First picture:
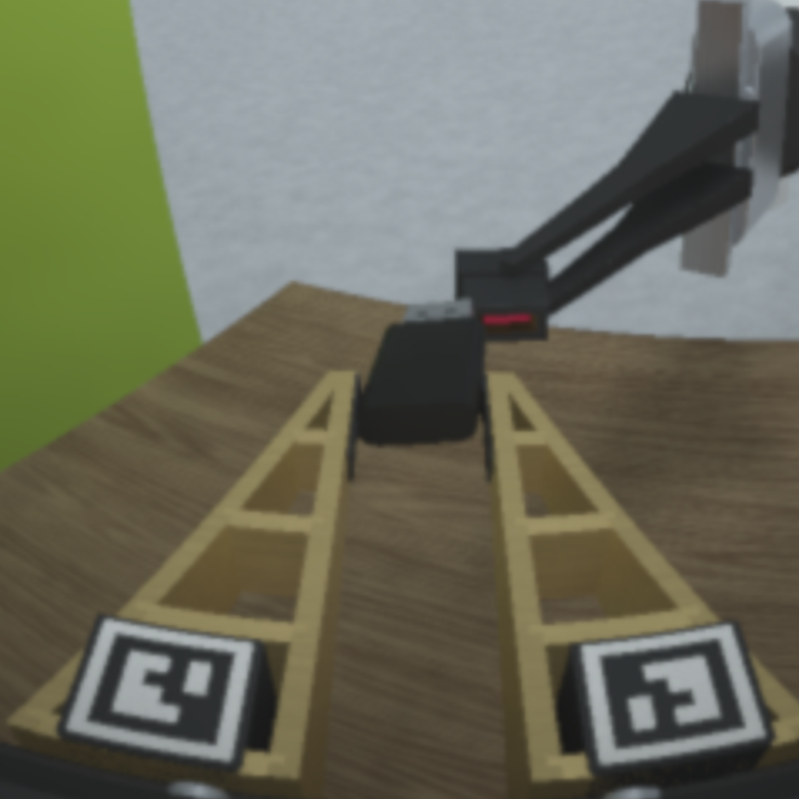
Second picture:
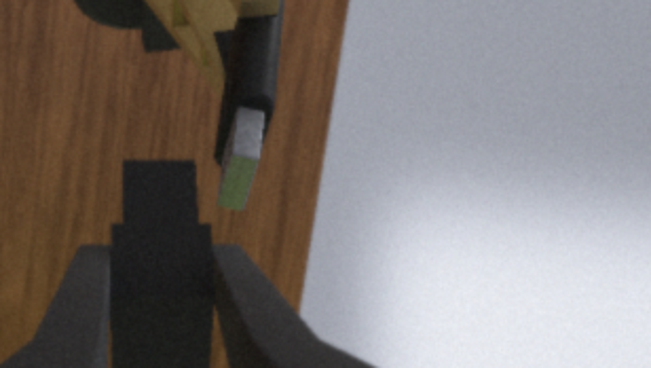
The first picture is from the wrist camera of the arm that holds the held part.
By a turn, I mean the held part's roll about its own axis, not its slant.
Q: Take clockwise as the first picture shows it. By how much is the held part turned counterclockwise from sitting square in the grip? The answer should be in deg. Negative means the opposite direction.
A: 9

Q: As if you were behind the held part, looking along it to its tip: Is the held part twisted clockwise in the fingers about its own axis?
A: No

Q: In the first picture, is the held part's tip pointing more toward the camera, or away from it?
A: Away

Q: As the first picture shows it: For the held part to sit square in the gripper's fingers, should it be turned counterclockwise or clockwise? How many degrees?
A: 9 deg clockwise
